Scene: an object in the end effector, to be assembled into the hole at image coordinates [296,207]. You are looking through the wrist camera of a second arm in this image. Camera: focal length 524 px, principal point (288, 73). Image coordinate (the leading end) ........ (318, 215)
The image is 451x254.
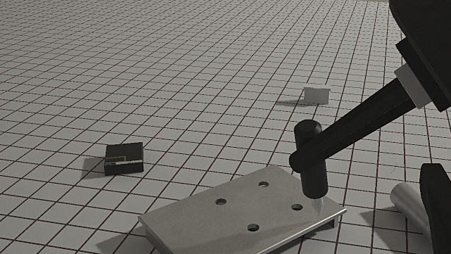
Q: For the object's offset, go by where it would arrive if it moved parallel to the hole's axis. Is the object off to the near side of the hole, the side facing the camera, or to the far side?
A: near

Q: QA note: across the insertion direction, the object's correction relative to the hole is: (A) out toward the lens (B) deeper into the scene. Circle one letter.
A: B

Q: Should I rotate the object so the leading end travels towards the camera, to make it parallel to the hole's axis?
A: yes

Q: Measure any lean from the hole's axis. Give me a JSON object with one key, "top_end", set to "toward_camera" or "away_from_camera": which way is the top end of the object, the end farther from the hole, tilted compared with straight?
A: {"top_end": "toward_camera"}

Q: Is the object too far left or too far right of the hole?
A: right

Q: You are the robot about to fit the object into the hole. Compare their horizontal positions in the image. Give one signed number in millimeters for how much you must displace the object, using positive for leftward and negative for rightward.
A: +11 mm

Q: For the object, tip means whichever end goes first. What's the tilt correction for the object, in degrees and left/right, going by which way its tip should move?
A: 7° left

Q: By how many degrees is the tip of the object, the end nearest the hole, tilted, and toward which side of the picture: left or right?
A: 7° to the right

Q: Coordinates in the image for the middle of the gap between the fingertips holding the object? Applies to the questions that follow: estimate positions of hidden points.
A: (305, 158)

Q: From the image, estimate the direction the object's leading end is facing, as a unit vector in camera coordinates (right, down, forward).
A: [0.12, 0.82, 0.56]

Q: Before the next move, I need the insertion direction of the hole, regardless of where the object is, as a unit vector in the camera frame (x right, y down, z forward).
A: [-0.03, 0.94, 0.33]

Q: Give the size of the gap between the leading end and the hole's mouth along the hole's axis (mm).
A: 2 mm

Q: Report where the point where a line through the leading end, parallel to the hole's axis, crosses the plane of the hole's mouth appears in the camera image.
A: (318, 219)
